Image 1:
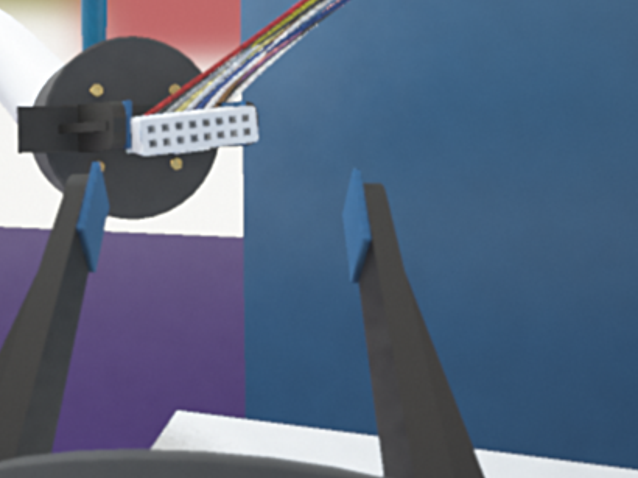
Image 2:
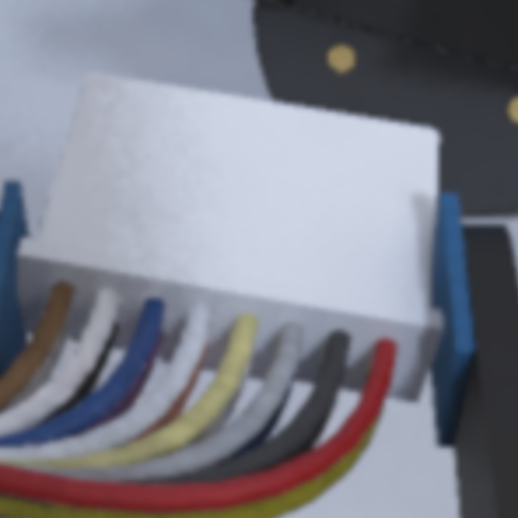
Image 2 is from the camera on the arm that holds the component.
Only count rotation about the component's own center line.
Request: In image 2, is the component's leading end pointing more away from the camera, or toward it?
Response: away

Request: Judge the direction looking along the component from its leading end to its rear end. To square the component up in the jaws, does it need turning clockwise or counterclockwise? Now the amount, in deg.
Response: clockwise, 6 degrees

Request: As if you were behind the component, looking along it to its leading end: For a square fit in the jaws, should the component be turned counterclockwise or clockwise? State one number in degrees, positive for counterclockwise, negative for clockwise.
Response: 6

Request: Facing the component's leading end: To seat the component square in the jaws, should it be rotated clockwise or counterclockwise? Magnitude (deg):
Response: clockwise, 6 degrees
